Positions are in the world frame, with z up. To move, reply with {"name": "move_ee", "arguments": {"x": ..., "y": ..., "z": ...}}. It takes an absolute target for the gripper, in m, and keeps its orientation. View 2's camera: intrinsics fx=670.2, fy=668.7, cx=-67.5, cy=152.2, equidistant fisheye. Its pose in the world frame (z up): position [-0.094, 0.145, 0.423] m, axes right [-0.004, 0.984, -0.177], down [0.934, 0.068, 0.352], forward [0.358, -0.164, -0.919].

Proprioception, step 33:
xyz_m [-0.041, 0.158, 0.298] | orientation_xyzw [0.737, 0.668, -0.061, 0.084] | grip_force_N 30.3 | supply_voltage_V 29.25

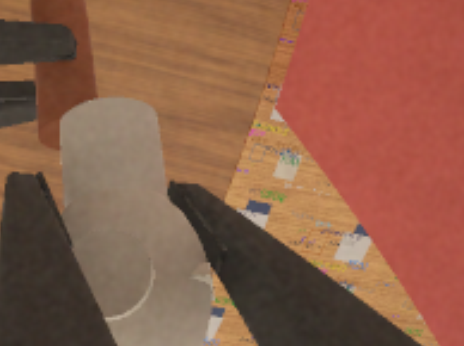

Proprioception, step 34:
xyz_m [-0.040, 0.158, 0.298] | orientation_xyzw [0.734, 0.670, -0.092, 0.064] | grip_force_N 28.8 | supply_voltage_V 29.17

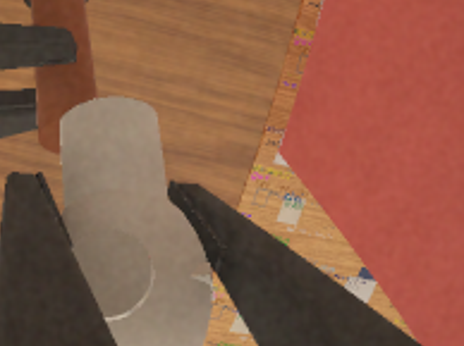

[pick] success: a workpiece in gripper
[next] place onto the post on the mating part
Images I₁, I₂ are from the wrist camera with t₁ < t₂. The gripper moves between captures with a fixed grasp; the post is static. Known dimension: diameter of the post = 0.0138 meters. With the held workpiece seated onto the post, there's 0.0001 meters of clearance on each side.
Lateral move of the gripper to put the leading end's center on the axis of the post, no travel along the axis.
{"name": "move_ee", "arguments": {"x": -0.033, "y": 0.151, "z": 0.294}}
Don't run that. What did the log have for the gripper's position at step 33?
[-0.041, 0.158, 0.298]
